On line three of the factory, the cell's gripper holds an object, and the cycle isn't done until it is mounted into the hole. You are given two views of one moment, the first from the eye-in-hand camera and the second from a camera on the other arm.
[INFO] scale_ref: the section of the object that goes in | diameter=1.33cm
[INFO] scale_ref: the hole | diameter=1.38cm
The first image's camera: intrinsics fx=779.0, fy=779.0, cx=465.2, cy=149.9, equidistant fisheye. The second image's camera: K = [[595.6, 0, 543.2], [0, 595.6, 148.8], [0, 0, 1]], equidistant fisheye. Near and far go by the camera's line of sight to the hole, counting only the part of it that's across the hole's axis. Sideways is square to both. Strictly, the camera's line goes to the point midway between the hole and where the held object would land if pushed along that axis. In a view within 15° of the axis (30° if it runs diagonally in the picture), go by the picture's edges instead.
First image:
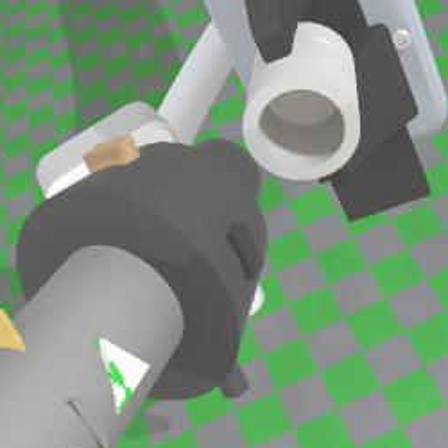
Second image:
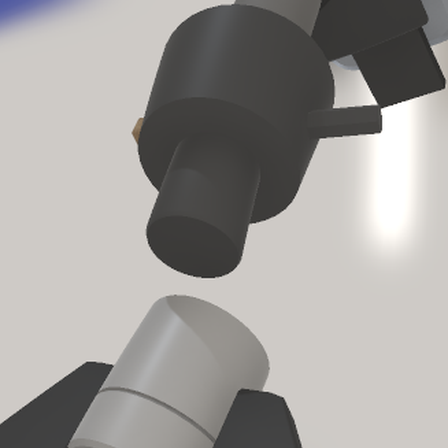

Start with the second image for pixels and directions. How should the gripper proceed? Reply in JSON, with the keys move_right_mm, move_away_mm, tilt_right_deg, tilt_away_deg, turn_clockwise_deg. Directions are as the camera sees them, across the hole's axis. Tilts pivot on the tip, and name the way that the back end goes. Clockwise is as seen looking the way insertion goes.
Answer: {"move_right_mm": 8.4, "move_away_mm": 10.7, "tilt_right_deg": 16, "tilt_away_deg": 5, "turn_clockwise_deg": 0}

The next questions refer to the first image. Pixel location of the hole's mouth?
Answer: (301, 129)

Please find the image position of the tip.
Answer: (223, 175)

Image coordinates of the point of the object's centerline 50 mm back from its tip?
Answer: (57, 389)

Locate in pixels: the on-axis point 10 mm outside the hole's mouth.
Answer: (300, 161)

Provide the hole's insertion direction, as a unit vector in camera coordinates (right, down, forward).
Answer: [-0.17, -0.49, 0.86]

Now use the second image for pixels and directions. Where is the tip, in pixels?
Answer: (192, 248)

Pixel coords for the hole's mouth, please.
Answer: (207, 346)

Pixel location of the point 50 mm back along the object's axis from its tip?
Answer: (265, 36)

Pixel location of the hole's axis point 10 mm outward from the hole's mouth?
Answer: (233, 297)

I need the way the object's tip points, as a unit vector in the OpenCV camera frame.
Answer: [0.15, 0.67, -0.72]

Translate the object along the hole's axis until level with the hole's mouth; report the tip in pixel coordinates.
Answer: (177, 269)

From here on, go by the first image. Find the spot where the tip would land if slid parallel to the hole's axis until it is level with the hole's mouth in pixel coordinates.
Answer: (226, 161)

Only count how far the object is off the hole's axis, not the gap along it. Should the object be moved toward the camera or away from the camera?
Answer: toward the camera

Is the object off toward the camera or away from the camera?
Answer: away from the camera
